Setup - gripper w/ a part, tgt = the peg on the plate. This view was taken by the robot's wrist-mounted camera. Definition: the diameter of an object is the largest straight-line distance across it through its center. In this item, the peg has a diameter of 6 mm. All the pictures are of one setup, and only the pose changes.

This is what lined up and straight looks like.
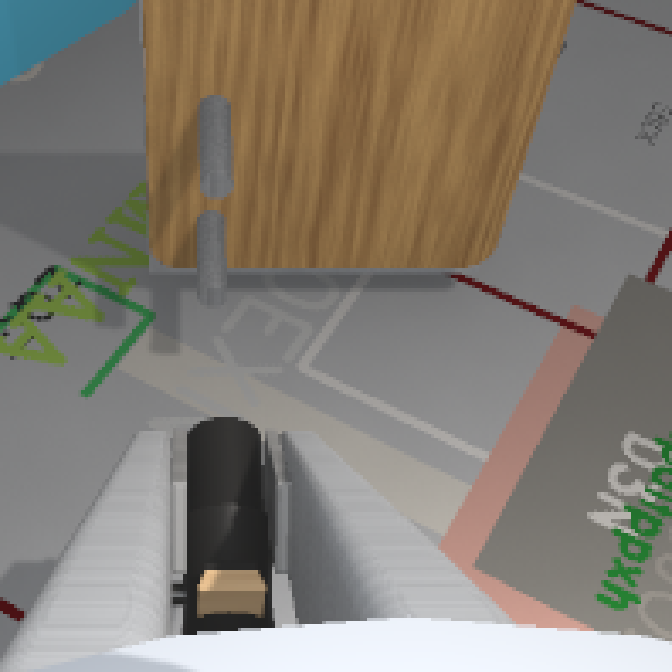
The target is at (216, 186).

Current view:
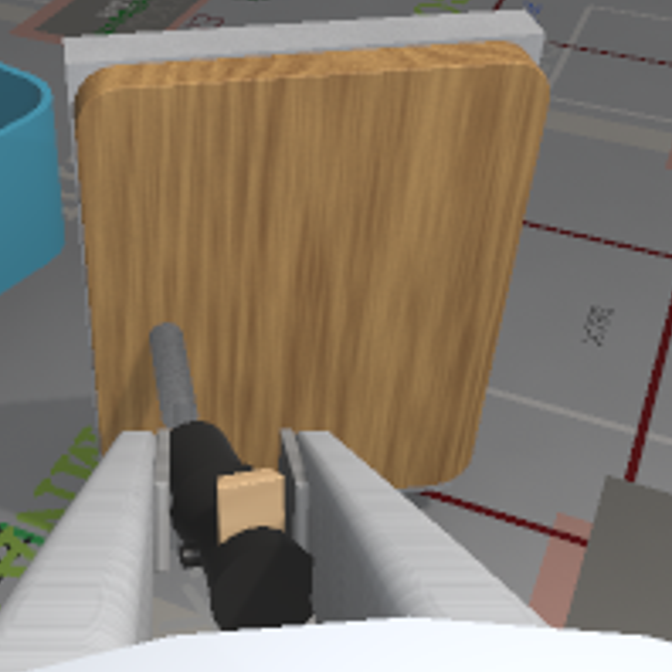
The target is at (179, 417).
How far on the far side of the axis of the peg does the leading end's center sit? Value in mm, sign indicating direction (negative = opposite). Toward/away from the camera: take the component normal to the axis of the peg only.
-5
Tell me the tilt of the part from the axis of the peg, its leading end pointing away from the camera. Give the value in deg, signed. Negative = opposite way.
14

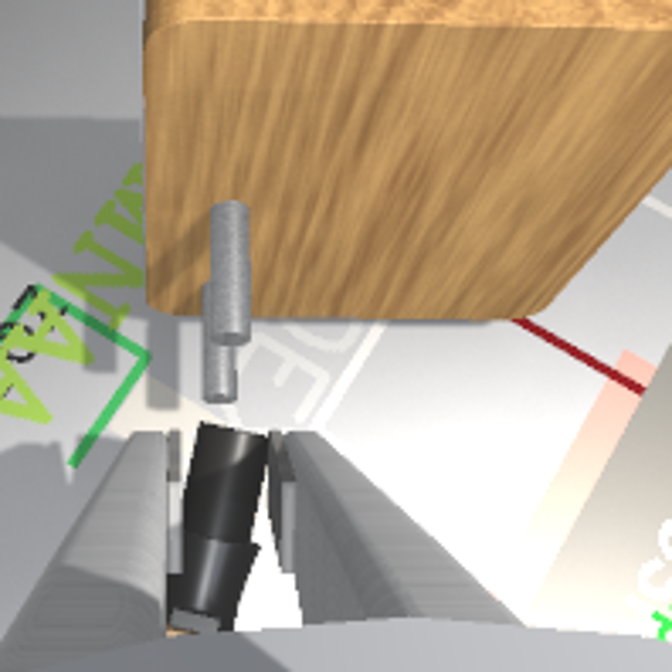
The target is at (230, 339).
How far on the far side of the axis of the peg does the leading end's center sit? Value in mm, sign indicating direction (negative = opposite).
3
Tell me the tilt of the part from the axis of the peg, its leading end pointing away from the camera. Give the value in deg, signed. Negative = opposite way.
-16

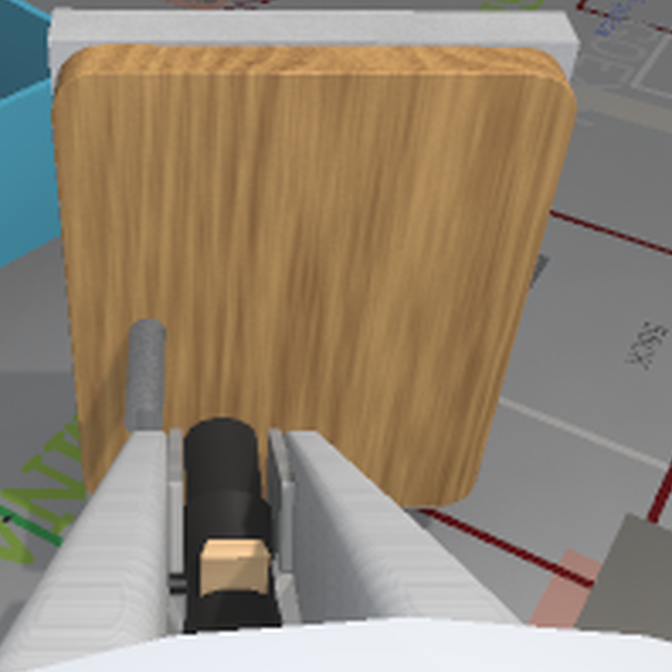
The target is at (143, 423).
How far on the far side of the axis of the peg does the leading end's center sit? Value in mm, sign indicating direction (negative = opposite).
-1
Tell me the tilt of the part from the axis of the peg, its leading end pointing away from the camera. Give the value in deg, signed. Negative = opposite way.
0

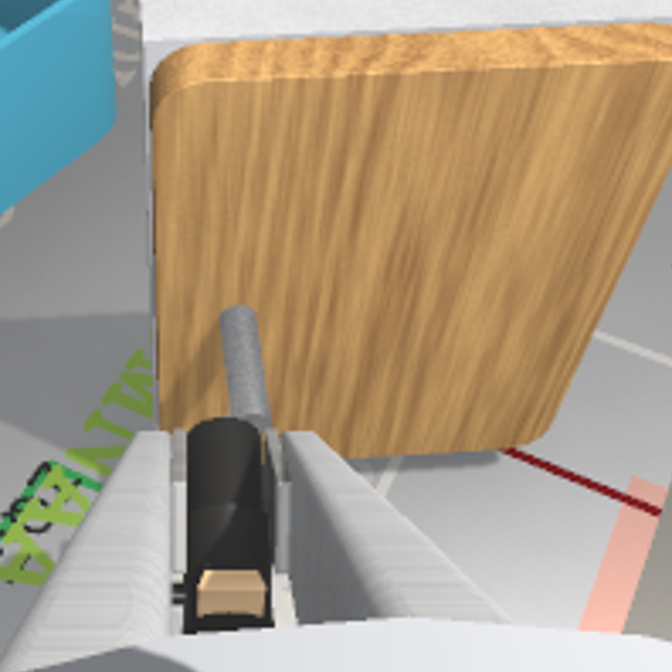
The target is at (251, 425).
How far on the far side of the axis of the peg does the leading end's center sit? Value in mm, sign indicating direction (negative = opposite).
-1
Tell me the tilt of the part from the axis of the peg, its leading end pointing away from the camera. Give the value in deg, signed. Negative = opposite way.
0

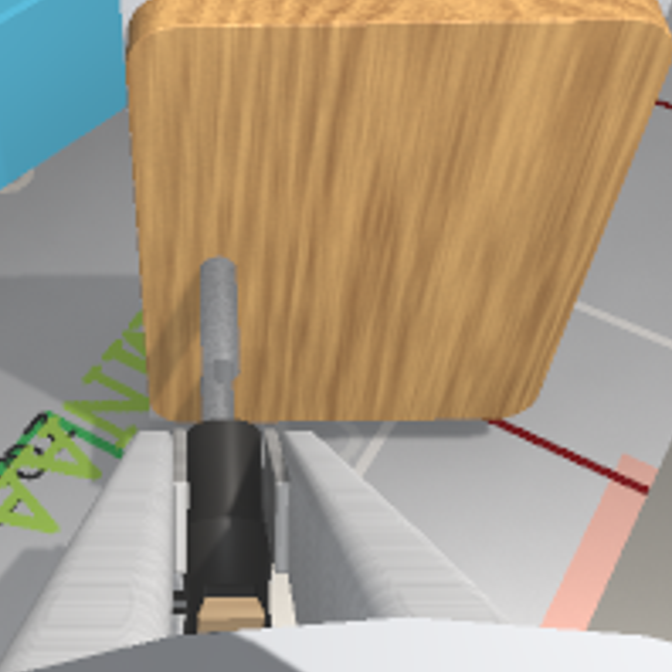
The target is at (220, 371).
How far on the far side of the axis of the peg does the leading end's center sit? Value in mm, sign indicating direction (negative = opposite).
0
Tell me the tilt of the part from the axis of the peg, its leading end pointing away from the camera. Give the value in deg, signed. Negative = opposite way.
-10

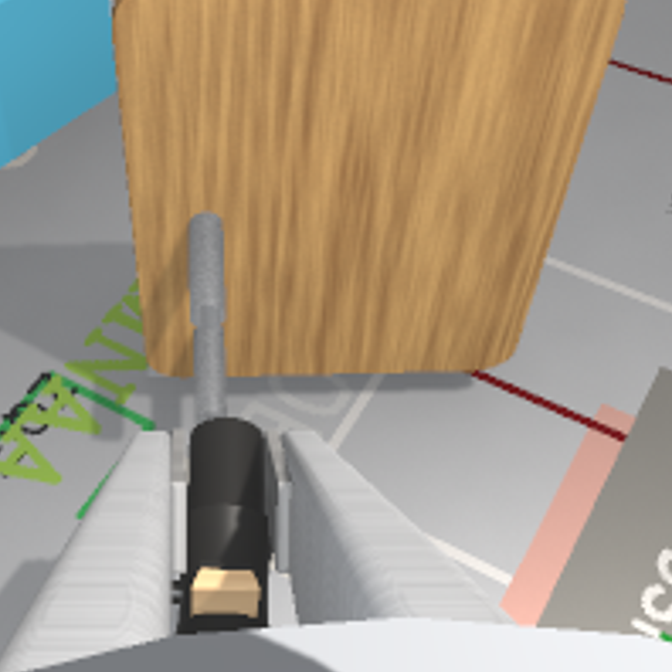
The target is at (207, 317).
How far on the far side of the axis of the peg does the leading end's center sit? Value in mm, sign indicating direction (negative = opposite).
-3
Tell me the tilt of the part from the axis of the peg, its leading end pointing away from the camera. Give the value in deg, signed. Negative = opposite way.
0
